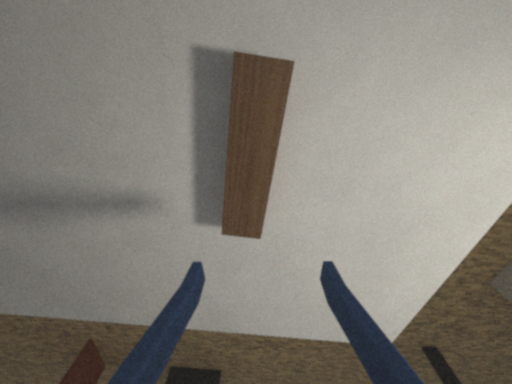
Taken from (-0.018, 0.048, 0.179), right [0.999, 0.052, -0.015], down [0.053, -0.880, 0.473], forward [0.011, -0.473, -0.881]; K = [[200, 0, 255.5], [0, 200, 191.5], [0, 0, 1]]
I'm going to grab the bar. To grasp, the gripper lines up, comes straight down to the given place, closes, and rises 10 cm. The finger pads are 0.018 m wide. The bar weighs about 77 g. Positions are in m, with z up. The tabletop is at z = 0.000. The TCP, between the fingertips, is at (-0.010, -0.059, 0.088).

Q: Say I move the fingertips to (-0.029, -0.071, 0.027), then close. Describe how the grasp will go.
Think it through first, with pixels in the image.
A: Open fingertips: (199, 226) and (280, 225)
Their height above the table: 0.027 m
Way in: clear.
Between the pads: nothing. They close 0.006 m short of it.
Answer: The fingers miss it, and close on air.

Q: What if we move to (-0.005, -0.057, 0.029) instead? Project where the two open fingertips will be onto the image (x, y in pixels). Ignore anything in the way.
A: (225, 217) and (309, 216)

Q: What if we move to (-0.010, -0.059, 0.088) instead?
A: (203, 271) and (320, 270)
